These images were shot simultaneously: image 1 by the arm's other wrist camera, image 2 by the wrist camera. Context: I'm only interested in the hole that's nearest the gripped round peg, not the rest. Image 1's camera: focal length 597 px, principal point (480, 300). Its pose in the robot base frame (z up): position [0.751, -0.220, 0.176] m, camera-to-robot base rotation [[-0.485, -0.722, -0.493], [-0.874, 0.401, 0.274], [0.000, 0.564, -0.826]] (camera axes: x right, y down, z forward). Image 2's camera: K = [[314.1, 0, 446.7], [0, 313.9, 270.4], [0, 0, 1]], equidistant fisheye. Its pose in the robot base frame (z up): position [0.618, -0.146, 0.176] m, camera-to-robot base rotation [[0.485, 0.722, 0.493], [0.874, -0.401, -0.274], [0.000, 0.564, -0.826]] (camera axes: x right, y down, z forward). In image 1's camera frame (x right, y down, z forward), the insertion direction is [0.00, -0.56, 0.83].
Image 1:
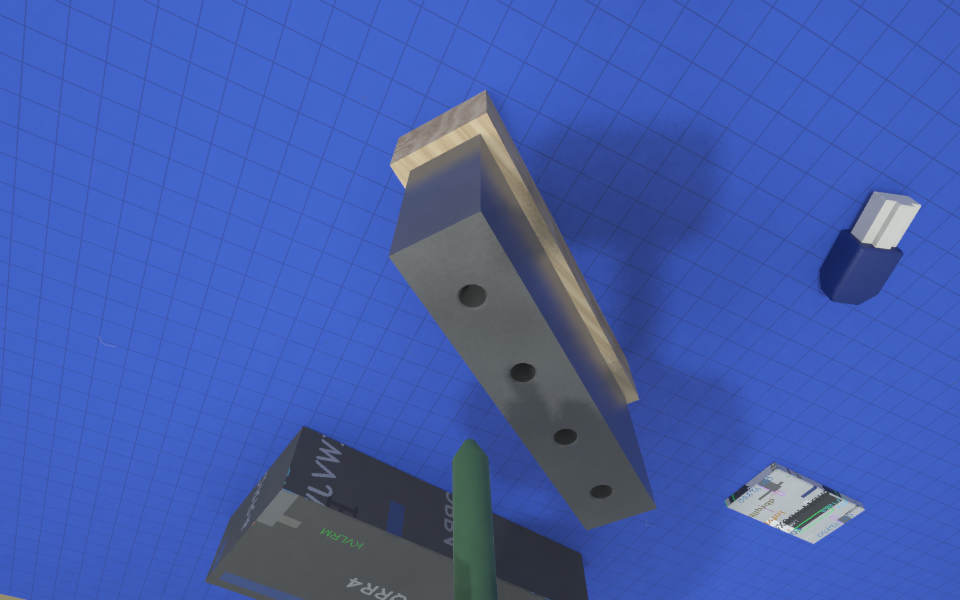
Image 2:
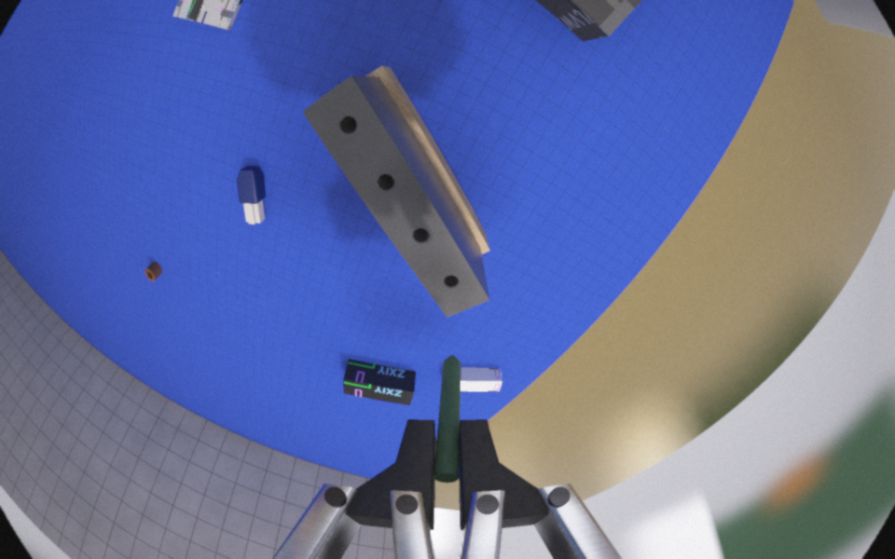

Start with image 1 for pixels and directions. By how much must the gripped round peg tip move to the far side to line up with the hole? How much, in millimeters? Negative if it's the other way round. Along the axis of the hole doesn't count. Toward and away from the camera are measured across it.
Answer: -0.1
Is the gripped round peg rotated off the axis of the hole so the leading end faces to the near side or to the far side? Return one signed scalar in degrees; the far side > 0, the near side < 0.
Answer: -8
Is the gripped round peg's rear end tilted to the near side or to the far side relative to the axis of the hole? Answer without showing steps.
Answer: far side
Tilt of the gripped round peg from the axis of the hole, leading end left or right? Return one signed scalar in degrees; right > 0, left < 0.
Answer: -3
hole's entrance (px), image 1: (472, 297)
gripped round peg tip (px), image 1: (469, 442)
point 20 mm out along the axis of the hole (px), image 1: (471, 356)
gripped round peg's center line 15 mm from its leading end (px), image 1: (473, 531)
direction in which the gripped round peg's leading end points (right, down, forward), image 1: [-0.04, -0.67, 0.74]
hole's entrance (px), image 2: (451, 281)
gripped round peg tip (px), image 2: (452, 356)
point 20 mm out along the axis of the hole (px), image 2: (451, 313)
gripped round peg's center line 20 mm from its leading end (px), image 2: (449, 404)
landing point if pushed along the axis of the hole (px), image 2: (451, 281)
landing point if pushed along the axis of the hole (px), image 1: (472, 297)
